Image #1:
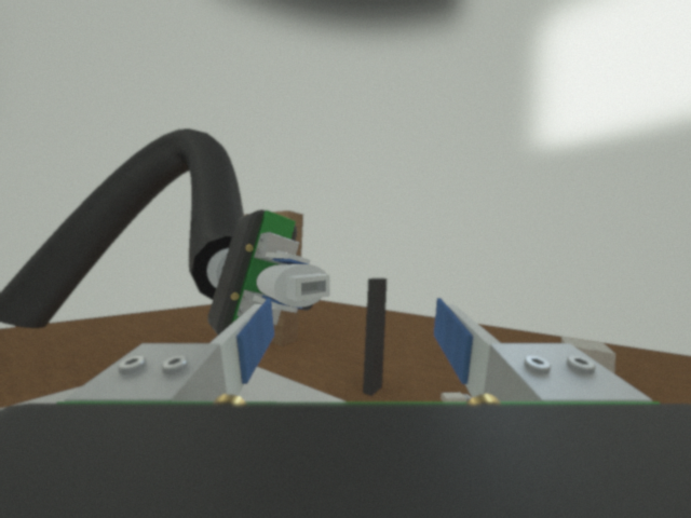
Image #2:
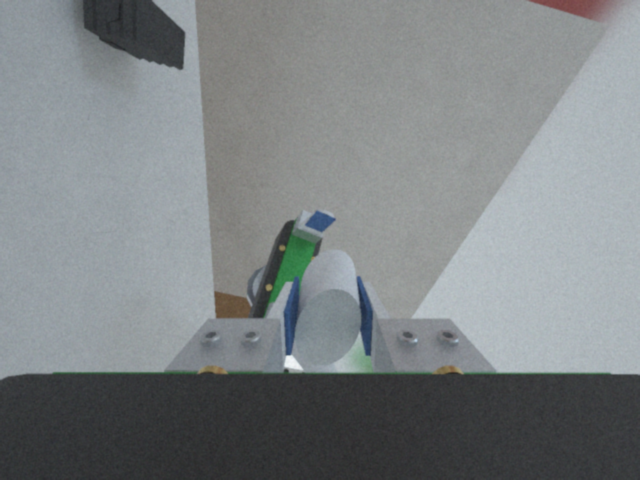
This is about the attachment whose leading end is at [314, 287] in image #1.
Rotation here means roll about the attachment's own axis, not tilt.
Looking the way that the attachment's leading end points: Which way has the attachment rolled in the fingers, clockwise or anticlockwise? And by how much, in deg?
18° clockwise
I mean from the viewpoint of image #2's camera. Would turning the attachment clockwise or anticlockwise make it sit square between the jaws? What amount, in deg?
18° anticlockwise
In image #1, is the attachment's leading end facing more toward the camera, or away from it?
toward
